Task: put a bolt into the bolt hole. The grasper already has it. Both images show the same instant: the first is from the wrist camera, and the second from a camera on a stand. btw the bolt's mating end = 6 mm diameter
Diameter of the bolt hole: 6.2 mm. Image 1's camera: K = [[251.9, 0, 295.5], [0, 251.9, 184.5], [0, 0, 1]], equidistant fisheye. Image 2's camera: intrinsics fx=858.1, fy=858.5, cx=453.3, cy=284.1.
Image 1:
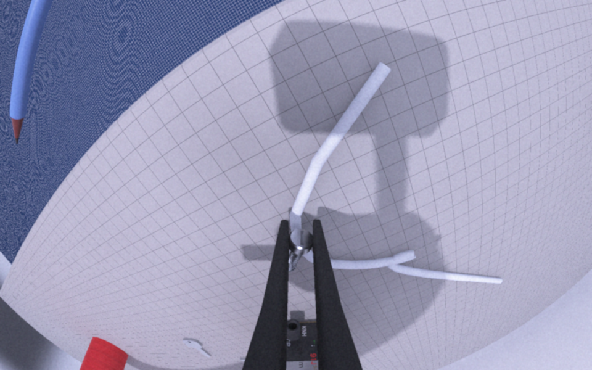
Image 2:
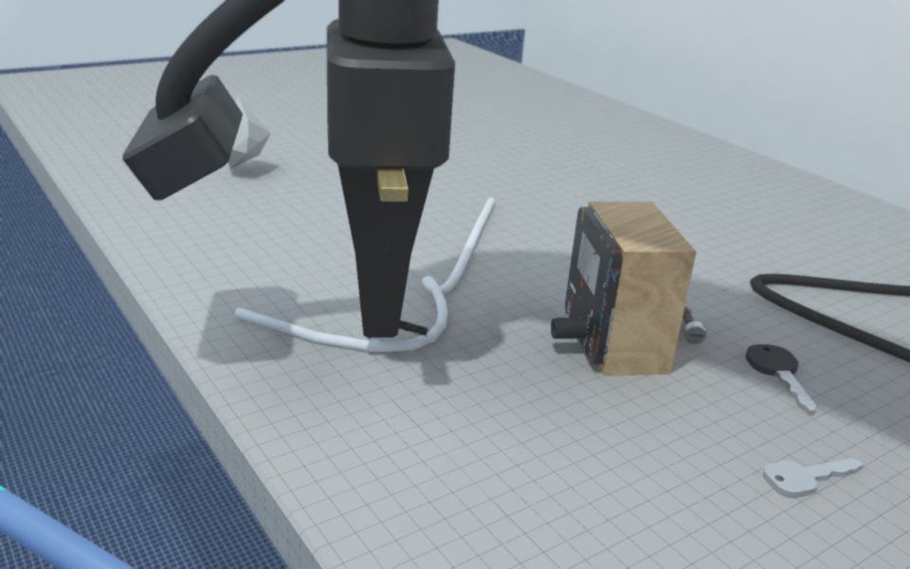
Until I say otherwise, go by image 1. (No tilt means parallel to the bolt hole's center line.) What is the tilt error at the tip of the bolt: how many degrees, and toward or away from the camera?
12° away from the camera
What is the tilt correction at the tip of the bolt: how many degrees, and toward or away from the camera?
12° toward the camera
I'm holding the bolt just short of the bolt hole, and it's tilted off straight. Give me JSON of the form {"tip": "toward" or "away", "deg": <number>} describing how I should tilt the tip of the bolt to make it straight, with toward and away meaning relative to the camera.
{"tip": "toward", "deg": 12}
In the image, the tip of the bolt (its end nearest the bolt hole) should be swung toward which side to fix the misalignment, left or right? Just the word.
right
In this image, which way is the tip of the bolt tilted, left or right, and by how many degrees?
Left, 13 degrees
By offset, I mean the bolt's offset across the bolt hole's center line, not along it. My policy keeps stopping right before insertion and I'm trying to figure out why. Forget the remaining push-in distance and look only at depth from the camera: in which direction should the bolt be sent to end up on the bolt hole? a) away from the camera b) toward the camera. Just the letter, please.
b
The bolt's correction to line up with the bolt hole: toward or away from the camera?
Toward
